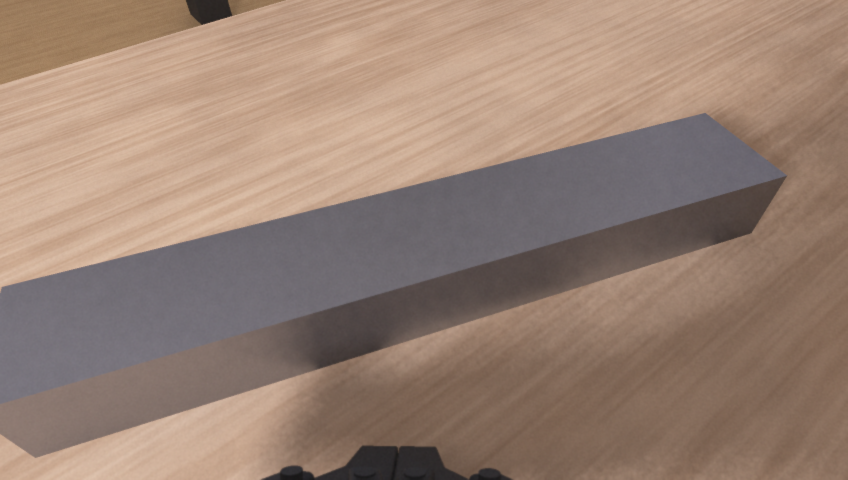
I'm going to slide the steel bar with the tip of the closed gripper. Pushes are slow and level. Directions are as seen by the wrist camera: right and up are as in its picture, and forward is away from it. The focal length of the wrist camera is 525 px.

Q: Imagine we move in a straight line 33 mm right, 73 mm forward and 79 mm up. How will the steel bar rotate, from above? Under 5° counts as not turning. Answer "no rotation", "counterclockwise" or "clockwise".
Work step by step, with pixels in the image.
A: The push goes from (398, 474) to (494, 185).
In the image, it goes mostly up.
The center of mass is at (426, 256). Projected to the push's height, it's at (426, 271).
The push's line passes right of the center of mass.
Pushing up, right of the center of mass, turns it counterclockwise.
Answer: counterclockwise
